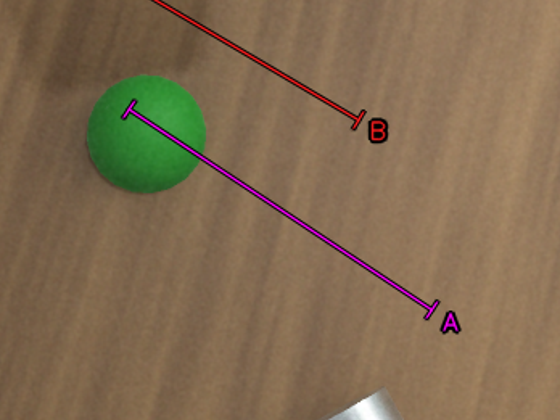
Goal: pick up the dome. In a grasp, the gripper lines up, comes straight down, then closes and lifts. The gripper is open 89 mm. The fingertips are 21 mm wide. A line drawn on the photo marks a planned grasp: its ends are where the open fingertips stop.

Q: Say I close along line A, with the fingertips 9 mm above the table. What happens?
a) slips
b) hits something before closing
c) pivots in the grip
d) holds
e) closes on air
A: b
